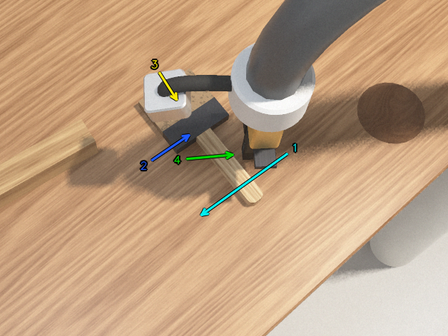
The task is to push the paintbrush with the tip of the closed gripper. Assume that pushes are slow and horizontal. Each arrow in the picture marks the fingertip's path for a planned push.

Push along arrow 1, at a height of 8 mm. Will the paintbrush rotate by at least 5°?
Yes.
